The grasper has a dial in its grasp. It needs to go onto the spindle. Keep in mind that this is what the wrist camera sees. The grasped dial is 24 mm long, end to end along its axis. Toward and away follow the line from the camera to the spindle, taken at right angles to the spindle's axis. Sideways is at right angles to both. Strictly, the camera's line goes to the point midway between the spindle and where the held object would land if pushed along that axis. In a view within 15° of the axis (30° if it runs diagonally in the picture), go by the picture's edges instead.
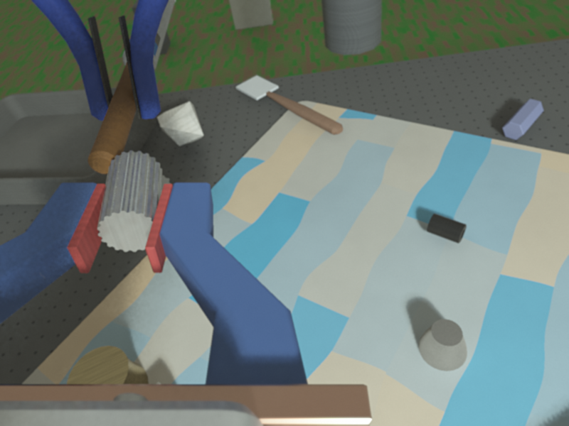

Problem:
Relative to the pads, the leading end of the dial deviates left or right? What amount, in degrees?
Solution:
left, 9 degrees

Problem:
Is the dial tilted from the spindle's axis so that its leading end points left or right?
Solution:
left

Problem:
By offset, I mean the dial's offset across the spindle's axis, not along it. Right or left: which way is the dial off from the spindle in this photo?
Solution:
It's off to the right.

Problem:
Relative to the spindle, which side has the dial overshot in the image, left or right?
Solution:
Right

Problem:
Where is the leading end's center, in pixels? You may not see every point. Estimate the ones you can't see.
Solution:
[136, 171]

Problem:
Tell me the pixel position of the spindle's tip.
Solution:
[102, 165]

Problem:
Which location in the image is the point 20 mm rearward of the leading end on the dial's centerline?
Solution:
[130, 220]

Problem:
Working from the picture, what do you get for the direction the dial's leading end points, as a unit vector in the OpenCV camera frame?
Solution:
[-0.16, -0.69, 0.70]

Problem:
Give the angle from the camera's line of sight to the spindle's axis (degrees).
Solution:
41 degrees

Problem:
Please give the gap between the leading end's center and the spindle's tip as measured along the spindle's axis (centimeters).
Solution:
0.3 cm

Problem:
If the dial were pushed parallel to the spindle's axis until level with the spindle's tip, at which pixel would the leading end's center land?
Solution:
[137, 165]

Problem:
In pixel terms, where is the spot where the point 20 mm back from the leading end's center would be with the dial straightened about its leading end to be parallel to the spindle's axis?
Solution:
[122, 221]
